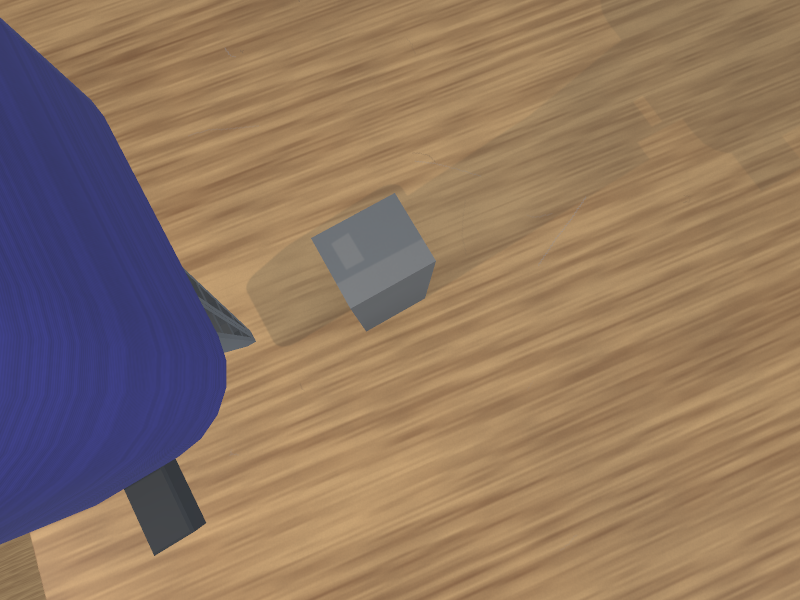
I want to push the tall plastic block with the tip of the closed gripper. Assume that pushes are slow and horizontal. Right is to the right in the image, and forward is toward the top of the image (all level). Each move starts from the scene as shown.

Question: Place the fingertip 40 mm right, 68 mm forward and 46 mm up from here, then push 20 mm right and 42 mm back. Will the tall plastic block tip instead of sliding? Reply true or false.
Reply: true

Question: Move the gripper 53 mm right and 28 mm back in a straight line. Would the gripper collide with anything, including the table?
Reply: No

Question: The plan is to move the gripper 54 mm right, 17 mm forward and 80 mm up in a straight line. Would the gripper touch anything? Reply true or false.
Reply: false

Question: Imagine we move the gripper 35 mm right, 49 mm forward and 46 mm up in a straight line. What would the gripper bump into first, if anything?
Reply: Nothing
